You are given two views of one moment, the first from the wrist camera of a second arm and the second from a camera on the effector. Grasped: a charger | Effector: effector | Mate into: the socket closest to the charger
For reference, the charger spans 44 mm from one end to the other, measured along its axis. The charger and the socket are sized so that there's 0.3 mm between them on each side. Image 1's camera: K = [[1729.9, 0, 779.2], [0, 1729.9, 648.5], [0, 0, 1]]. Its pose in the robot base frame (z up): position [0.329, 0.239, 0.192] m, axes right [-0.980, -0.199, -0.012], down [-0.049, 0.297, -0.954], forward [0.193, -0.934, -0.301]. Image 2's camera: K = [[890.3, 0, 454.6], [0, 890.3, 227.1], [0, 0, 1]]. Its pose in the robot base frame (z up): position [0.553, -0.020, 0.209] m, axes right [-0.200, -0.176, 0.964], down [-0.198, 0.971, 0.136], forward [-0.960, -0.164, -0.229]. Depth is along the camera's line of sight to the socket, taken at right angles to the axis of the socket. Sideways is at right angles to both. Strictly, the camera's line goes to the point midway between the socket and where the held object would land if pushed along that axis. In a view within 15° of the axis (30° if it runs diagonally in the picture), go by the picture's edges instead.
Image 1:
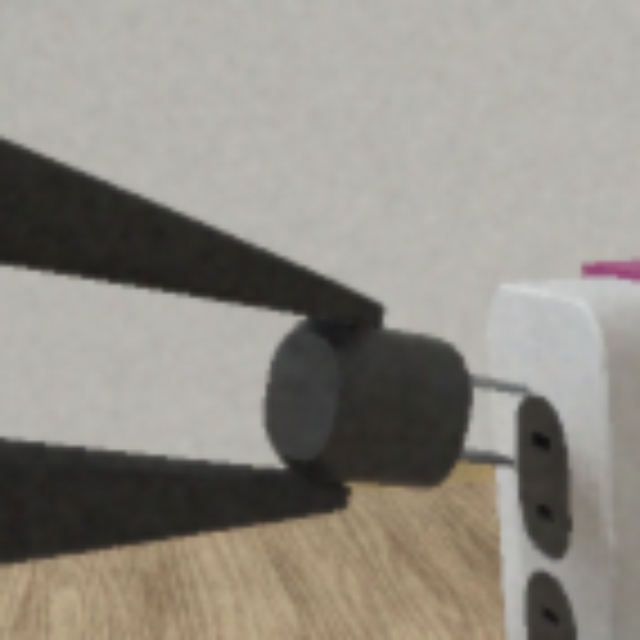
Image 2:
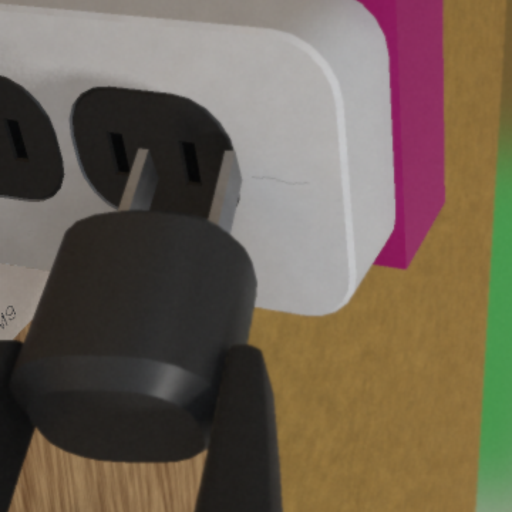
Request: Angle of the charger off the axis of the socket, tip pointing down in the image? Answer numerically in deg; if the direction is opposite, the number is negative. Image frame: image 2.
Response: -24
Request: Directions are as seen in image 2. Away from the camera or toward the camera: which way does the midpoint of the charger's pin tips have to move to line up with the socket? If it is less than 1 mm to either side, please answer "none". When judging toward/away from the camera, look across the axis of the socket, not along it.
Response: Away
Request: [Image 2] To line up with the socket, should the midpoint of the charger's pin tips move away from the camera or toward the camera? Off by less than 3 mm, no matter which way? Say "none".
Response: Away
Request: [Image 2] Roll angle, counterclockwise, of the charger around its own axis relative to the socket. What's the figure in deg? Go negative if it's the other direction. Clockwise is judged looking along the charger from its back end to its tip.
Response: -4
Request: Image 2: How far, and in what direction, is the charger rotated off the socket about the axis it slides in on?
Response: 4 degrees clockwise
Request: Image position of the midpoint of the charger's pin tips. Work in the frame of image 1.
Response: [511, 424]
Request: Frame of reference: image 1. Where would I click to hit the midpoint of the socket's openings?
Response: [542, 477]
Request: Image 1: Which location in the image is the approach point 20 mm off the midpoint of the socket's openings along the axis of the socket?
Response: [433, 491]
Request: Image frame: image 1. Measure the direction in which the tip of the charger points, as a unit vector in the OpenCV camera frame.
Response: [0.63, 0.00, 0.78]
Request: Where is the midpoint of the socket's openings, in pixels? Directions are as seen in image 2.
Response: [154, 159]
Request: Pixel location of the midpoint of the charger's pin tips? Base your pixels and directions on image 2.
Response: [191, 162]
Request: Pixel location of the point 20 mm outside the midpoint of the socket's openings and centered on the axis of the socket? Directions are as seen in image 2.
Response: [75, 222]
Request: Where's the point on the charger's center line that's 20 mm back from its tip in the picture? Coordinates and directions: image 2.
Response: [162, 269]
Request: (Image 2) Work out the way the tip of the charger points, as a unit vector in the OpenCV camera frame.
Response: [0.01, -0.77, 0.64]
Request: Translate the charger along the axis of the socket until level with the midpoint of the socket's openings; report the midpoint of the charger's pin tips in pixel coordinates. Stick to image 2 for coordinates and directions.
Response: [205, 150]
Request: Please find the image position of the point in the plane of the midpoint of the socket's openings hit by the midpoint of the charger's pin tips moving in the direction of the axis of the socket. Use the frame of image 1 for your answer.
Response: [533, 421]
